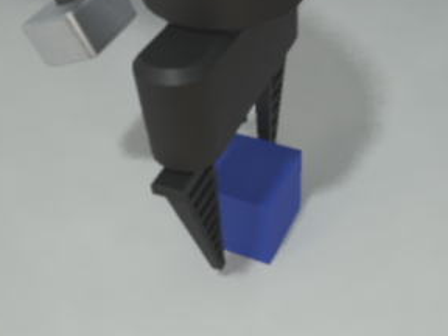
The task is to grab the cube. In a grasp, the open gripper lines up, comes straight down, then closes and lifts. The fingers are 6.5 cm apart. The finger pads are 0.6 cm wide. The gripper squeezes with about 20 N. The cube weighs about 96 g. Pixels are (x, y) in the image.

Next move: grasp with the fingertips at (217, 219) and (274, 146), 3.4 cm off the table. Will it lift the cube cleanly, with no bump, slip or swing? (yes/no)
yes
